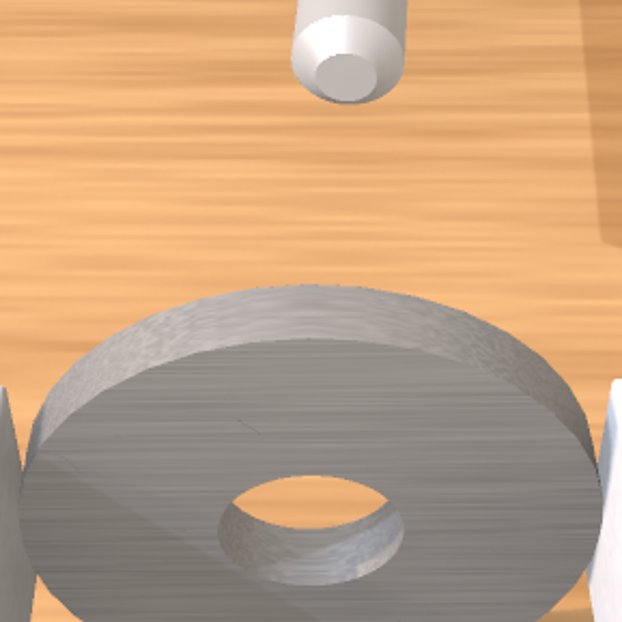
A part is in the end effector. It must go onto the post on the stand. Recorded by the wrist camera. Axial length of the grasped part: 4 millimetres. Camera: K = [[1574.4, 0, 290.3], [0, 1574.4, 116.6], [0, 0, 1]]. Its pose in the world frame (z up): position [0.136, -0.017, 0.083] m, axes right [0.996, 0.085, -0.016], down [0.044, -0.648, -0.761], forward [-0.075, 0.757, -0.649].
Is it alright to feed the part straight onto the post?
Not yet. Swing the part's back end 5° left, pivoting on its leading end. Move the part 10 mm closer to the camera. Then slide it straight on.
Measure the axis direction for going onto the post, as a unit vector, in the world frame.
[0.00, 1.00, 0.00]
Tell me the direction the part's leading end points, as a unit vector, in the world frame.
[-0.09, 1.00, 0.00]
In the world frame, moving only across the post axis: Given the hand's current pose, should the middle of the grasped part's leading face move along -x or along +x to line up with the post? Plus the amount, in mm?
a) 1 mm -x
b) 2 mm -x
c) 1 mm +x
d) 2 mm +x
c
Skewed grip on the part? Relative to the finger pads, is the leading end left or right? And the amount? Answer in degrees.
0°
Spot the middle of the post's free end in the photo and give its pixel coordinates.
[346, 77]
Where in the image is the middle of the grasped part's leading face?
[309, 475]
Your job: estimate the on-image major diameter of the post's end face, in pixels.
62 px
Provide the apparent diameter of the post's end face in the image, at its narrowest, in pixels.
48 px
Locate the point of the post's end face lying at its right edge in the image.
[376, 80]
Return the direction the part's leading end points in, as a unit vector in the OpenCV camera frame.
[0.00, -0.65, 0.76]
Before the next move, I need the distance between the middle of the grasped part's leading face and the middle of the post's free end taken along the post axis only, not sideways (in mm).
29 mm
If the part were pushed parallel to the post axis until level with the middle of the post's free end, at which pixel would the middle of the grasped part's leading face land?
[337, 179]
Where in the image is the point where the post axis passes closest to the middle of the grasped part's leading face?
[318, 371]
